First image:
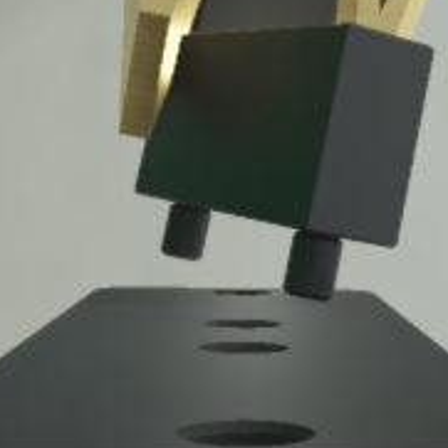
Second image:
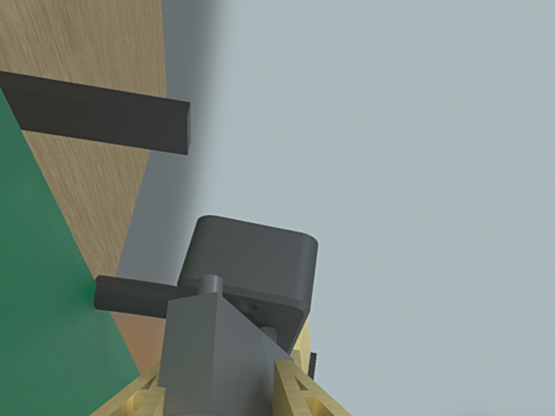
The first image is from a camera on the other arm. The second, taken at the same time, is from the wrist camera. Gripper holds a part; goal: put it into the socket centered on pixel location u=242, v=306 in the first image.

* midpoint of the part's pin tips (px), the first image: [237, 275]
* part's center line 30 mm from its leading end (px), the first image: [286, 43]
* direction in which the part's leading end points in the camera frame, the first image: [-0.19, 0.97, -0.17]
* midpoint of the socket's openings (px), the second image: [241, 328]
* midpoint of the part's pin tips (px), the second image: [241, 306]
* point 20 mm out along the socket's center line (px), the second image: [227, 397]
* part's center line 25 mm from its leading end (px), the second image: [238, 408]
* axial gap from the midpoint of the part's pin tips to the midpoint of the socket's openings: 1.7 mm
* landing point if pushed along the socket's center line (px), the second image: [243, 300]
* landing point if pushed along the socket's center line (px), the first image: [236, 289]
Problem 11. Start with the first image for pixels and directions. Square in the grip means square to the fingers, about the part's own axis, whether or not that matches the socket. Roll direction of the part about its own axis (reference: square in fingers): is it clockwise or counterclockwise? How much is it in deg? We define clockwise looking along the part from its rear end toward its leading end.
counterclockwise, 26°
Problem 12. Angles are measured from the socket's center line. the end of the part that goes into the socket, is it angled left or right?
left
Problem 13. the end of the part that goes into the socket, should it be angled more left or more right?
right
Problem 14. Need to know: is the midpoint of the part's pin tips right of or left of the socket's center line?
left
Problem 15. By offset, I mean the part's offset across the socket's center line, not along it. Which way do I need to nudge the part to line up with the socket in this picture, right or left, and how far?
Right, 0.7 mm
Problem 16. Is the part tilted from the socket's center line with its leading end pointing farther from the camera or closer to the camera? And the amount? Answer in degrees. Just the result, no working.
closer, 1°
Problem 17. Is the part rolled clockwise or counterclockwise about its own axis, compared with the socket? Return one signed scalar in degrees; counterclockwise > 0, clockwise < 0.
26
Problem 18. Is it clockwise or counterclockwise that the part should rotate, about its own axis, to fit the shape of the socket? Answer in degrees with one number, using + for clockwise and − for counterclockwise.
26
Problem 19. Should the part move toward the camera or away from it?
toward
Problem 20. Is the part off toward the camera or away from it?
away
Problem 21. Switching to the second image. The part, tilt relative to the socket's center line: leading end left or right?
left
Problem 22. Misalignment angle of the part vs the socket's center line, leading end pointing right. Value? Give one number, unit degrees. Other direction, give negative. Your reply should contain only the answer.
-10
